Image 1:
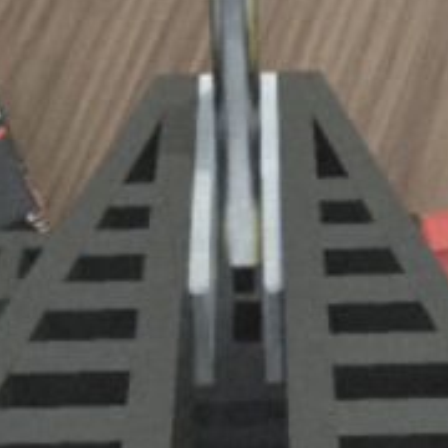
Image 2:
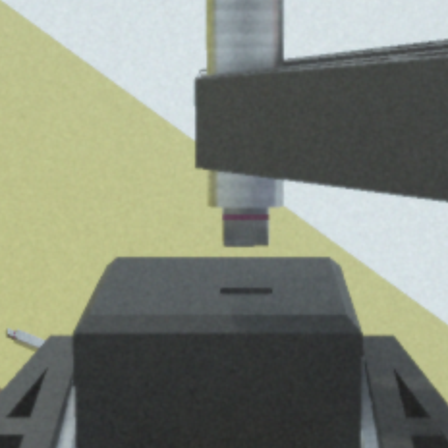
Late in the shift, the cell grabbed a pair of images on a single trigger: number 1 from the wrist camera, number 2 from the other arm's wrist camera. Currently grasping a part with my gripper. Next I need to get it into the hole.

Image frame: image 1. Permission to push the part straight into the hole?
Yes. It's lined up and straight, so guide it straight in.
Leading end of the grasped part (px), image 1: (244, 276)
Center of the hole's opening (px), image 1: (246, 321)
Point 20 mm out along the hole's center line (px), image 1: (239, 155)
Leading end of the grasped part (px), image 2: (245, 244)
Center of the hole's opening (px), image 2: (245, 290)
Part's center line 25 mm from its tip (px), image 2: (245, 31)
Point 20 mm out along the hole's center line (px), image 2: (245, 124)
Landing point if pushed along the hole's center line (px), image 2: (245, 290)
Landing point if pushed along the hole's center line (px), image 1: (246, 321)
